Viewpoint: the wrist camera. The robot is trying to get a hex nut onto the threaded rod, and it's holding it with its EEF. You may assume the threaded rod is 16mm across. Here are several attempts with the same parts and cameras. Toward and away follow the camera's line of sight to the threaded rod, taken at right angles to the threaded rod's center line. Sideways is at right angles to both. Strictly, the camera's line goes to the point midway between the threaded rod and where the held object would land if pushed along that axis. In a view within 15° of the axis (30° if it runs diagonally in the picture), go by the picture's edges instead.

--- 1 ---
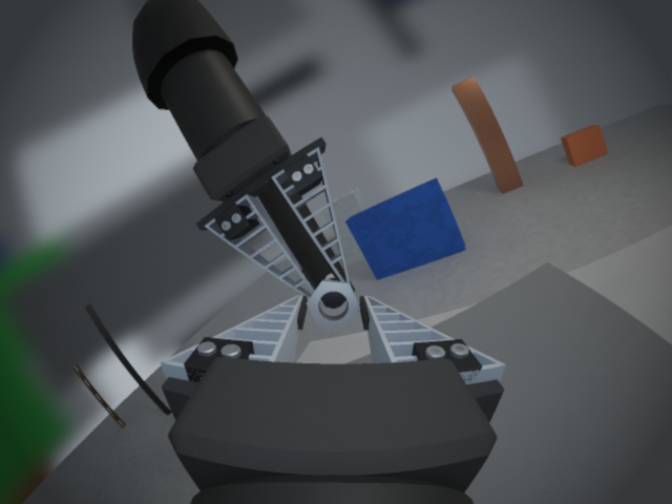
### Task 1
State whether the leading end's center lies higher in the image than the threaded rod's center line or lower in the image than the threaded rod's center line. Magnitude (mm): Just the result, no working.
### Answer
2 mm lower
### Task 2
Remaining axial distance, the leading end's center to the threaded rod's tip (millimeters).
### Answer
Can't tell exactly from nearly end-on: roughly 0 to 12 mm. A look from the side would settle it.

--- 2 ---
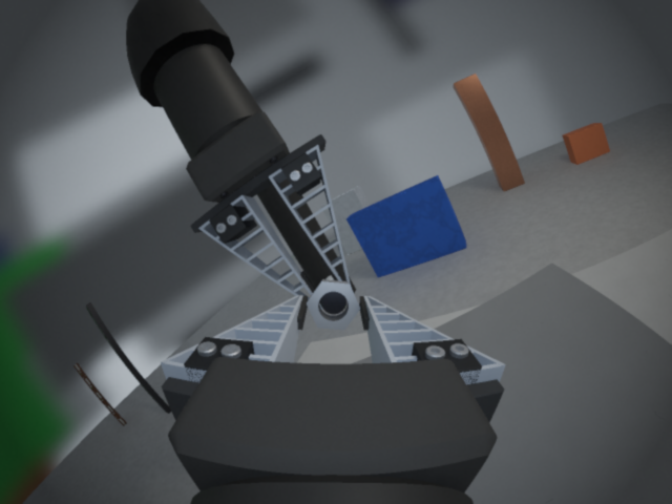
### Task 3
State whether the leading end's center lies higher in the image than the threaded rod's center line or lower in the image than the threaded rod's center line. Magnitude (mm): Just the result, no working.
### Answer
0 mm
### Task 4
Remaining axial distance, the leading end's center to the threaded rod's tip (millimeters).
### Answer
Can't tell exactly from nearly end-on: roughly 0 to 4 mm. A look from the side would settle it.

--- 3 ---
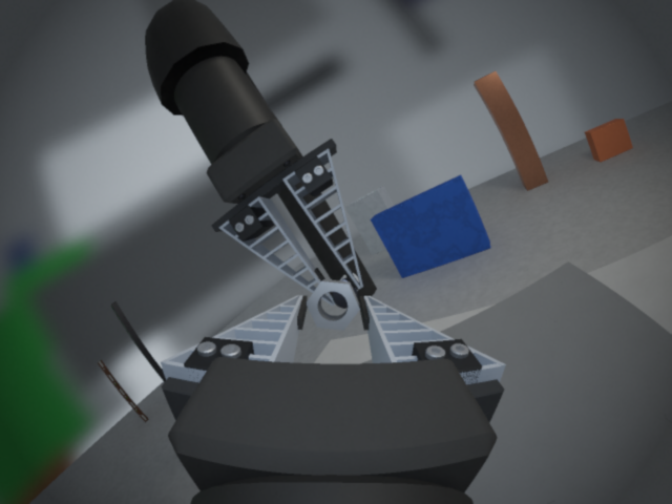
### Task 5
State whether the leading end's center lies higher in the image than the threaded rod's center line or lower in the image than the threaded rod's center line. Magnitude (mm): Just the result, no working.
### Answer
2 mm lower
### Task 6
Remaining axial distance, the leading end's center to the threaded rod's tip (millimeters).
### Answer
Can't tell exactly from nearly end-on: roughly 0 to 14 mm. A look from the side would settle it.

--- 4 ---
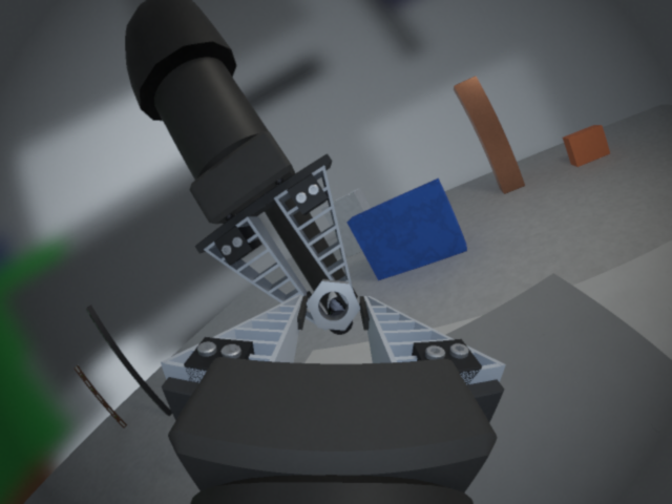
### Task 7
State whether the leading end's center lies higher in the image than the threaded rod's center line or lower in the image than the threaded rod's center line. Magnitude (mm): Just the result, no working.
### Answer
13 mm higher
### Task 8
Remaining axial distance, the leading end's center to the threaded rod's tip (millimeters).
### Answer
Can't tell exactly from nearly end-on: roughly 0 to 4 mm. A look from the side would settle it.

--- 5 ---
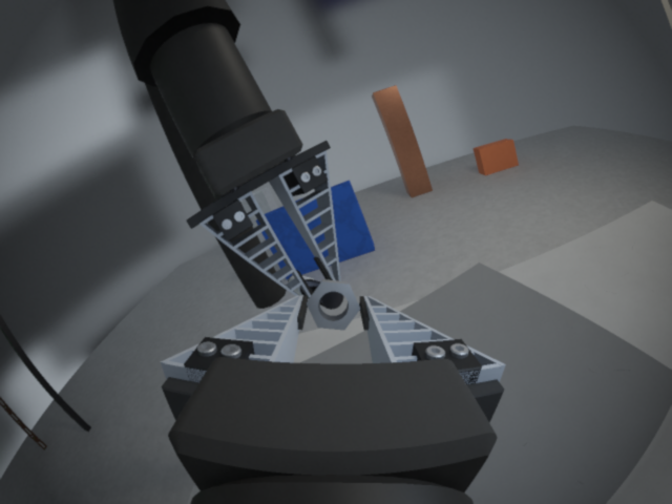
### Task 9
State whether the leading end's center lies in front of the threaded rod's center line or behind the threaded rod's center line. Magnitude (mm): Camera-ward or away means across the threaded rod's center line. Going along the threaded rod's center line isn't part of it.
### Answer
3 mm in front
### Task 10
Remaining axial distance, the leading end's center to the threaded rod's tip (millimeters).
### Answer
12 mm

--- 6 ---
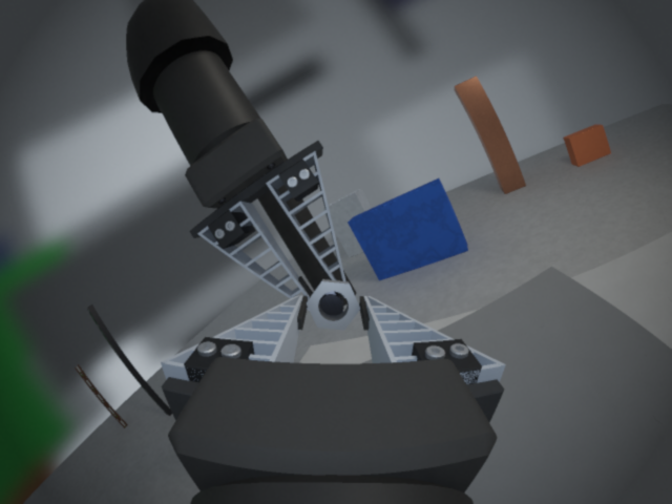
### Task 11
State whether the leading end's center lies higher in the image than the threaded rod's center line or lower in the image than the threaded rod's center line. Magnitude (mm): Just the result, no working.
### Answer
3 mm higher
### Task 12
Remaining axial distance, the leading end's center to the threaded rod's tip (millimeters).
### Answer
Can't tell exactly from nearly end-on: roughly 0 to 5 mm. A look from the side would settle it.

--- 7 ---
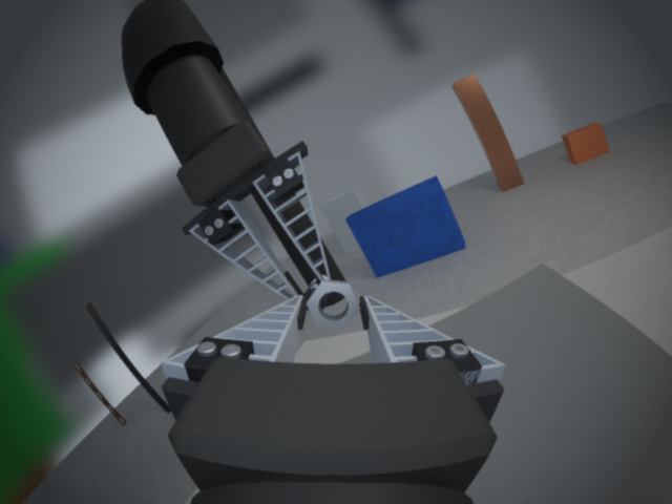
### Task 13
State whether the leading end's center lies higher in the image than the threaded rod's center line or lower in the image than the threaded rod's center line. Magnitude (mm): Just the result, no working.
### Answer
0 mm
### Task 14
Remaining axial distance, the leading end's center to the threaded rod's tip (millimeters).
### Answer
Can't tell exactly from nearly end-on: roughly 0 to 12 mm. A look from the side would settle it.

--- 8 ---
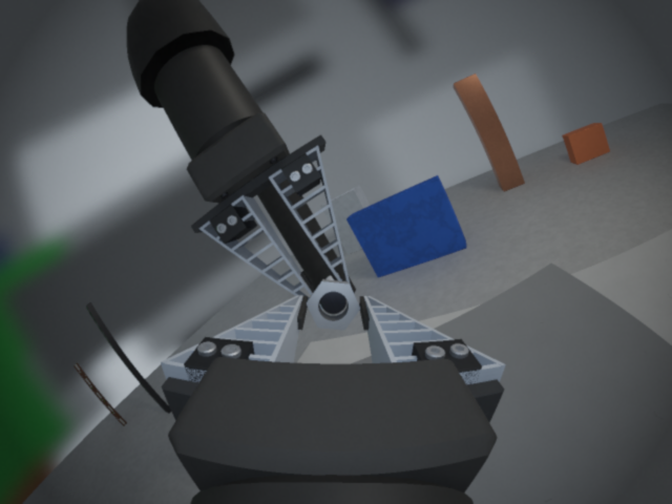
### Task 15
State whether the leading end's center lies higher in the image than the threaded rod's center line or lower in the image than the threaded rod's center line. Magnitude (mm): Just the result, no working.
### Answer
0 mm
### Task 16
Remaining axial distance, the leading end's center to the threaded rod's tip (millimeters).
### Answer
Can't tell exactly from nearly end-on: roughly 0 to 5 mm. A look from the side would settle it.
